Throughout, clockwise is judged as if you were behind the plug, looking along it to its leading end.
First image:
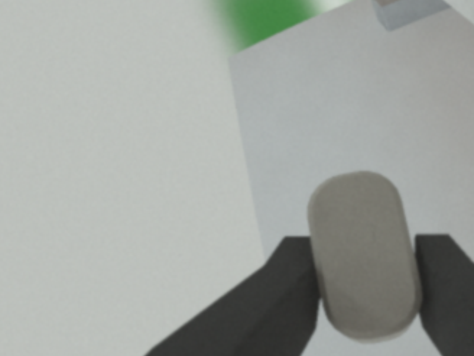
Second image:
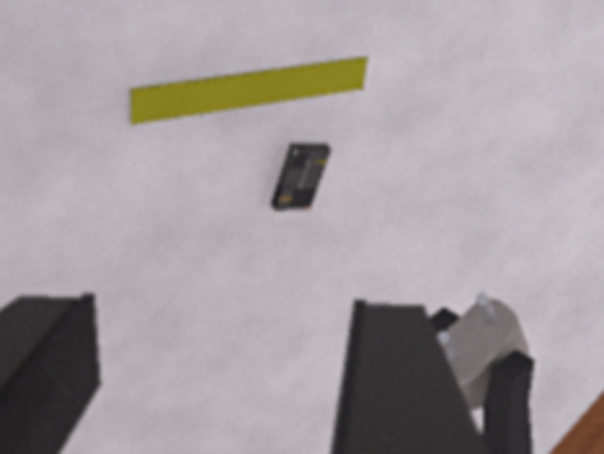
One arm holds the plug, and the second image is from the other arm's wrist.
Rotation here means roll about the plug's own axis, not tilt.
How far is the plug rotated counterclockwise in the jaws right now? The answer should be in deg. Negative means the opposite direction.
9.9

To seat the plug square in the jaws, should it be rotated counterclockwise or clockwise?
clockwise

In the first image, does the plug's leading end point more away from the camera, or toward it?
away
